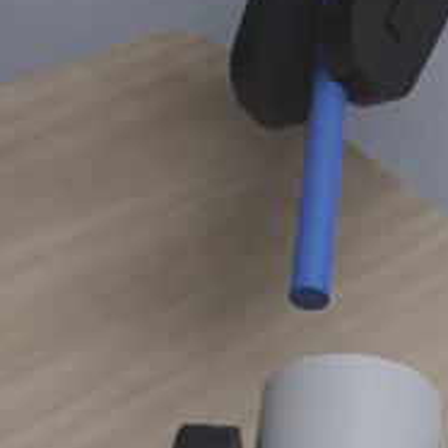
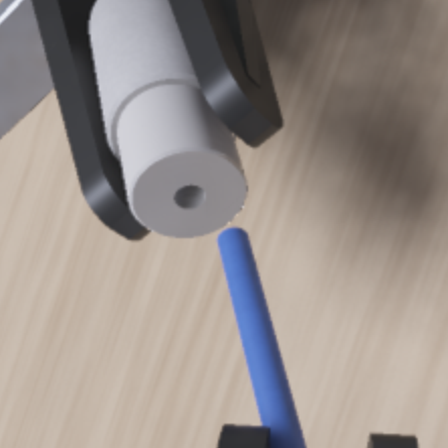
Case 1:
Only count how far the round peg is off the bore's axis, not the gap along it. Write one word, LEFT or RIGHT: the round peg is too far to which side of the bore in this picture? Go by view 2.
RIGHT

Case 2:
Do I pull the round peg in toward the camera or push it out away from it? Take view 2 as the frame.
Push it out away from the camera, 2.4 mm.

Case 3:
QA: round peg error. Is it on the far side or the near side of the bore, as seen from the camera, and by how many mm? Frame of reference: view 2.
Near side, 2.4 mm

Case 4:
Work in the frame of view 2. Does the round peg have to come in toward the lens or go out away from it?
out
